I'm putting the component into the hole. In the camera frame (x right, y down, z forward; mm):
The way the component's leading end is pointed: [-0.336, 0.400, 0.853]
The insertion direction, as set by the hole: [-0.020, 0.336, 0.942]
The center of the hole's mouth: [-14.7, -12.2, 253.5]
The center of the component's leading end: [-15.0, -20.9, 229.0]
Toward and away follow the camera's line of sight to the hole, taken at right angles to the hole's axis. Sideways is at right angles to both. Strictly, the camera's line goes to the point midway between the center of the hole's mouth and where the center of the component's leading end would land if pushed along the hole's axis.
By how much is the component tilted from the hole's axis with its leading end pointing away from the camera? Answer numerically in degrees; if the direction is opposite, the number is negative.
-3.3
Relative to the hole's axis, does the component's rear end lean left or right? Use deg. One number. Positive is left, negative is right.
-19.0
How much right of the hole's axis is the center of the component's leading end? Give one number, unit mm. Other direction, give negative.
-0.8
